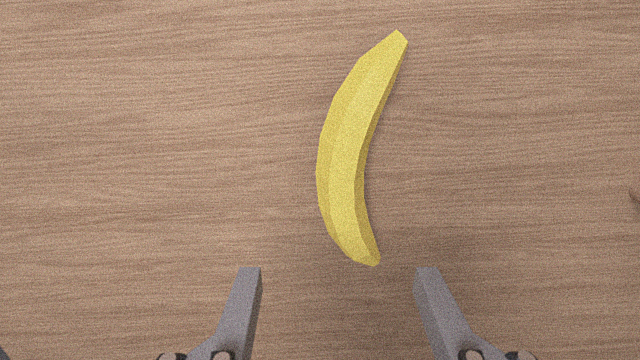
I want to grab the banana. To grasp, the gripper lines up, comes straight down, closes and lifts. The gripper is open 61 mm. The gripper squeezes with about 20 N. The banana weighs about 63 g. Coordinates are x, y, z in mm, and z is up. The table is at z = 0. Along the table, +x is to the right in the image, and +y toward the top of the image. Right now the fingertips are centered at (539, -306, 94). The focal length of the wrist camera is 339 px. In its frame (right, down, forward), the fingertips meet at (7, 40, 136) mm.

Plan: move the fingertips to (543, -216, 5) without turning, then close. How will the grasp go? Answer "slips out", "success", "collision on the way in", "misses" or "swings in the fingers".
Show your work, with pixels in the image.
Open fingertips: (279, 19) and (399, 21)
Their height above the table: 5 mm
Way in: a finger hits the banana at (400, 35).
Answer: collision on the way in

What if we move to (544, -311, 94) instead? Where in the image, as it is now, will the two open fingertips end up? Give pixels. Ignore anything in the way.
(276, 288) and (426, 287)
